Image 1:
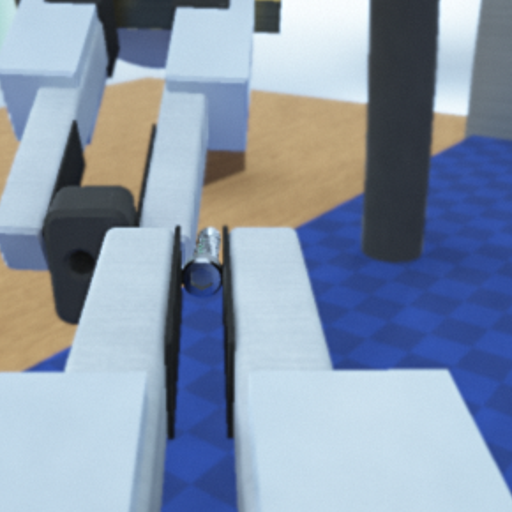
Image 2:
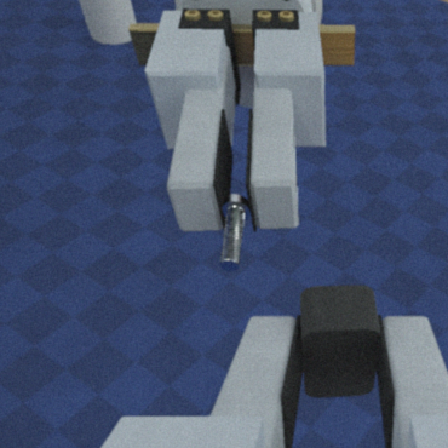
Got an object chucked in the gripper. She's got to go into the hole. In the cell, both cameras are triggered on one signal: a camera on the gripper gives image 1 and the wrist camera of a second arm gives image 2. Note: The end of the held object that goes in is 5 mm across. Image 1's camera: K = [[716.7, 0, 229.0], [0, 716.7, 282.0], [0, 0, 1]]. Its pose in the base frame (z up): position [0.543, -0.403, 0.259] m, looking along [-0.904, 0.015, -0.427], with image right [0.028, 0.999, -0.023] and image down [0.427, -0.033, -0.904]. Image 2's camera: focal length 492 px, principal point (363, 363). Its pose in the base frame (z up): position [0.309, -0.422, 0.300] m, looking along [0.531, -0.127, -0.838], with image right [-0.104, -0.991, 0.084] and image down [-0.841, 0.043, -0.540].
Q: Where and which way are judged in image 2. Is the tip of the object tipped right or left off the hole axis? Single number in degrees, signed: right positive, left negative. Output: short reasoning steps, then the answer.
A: Tip at (229, 265)
20 mm back along its center line: (236, 211)
If it were straight, that would be at (232, 216)
The difference has a component of 4.0 px right
At about 3.61 px/mm, that's 4.0 / 3.61 = 1.1 mm
Its rear end leans asin(1.1 / 20) = 3° that way, so its tip points left
Final answer: -3
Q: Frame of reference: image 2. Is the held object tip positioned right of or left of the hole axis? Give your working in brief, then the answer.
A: Tip at (229, 265), hole at (343, 315)
Gap along the axis ≈ 9.5 mm
Pushed straight in, it lands at (227, 292)
Its miss has a component of 114.8 px left
Scale that way ≈ 3.83 px/mm
Offset = 114.8 / 3.83 = 30.0 mm
Final answer: left
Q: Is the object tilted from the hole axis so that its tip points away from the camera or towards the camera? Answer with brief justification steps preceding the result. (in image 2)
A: Tip at (229, 265)
20 mm back along its center line: (236, 211)
If it were straight, that would be at (232, 216)
The difference has a component of 5.9 px towards the camera
At about 2.92 px/mm, that's 5.9 / 2.92 = 2.0 mm
Its rear end leans asin(2.0 / 20) = 6° that way, so its tip points away from the camera
Final answer: away
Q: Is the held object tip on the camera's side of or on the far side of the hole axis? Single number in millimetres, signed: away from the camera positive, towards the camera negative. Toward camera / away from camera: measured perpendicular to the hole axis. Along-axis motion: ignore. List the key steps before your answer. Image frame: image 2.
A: Image 2: tip at (229, 265), hole at (343, 315)
Image 1: tip at (209, 237), hole at (80, 264)
Let g be the gap along the axis, d the offset away from image 2's camera, and s the offset to the right in image 2
s ≈ -30.0 mm
In image 2 it looks 16.0 mm out along the axis: 0.76 g - 0.65 d - 0.09 s = 16.0
In image 1 it looks -14.0 mm out along the axis: 0.47 g + 0.8 d + 0.37 s = -14.0
Solving: g = 9.6 mm, d = -9.3 mm
Final answer: -9.3
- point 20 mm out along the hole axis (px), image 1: (65, 308)
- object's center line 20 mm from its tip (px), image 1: (202, 272)
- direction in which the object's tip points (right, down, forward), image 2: [0.04, 0.87, -0.49]
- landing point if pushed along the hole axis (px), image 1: (209, 220)
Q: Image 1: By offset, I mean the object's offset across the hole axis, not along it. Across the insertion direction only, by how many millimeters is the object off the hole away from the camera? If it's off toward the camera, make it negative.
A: -16.9 mm
